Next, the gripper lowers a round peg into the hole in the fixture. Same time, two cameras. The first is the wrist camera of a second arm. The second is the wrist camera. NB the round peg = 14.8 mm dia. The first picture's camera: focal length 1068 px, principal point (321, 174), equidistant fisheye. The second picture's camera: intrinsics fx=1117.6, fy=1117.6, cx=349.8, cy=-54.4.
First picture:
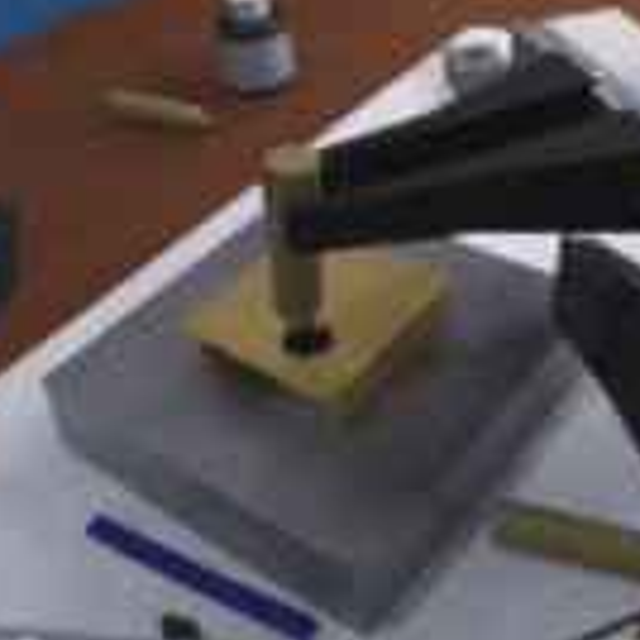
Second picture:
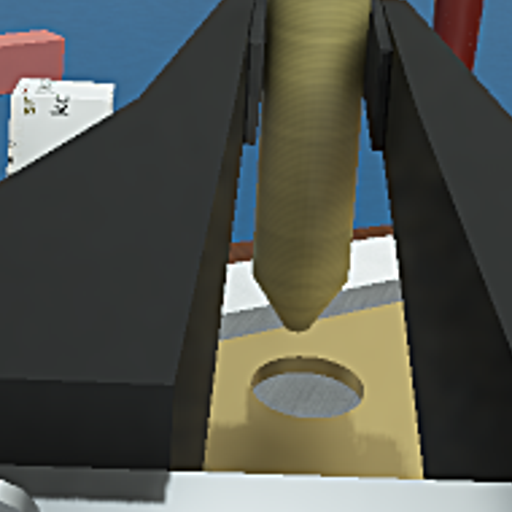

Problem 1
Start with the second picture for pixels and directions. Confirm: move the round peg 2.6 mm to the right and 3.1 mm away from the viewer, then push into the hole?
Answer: Not yet. That move goes the wrong way. Swing the round peg's upper end 4.3° away from the viewer, pivoting on its lower end. Move the round peg 2.6 mm to the right and 3.1 mm toward the viewer. Then push it straight in.
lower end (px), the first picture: (297, 327)
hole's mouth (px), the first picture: (307, 339)
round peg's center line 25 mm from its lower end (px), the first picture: (295, 262)
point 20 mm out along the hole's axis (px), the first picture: (301, 289)
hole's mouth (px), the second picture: (307, 385)
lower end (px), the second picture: (297, 324)
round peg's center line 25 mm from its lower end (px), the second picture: (307, 173)
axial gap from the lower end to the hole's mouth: 8.1 mm
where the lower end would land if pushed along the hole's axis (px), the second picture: (292, 373)
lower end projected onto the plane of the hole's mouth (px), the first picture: (300, 346)
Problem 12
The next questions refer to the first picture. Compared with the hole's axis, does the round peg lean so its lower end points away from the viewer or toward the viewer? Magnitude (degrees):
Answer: 0.7° away
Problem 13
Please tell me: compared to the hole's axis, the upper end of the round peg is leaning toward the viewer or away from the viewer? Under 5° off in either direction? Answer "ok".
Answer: ok
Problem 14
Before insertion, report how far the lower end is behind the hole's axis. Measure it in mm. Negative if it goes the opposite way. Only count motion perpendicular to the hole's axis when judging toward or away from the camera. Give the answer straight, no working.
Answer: -3.1
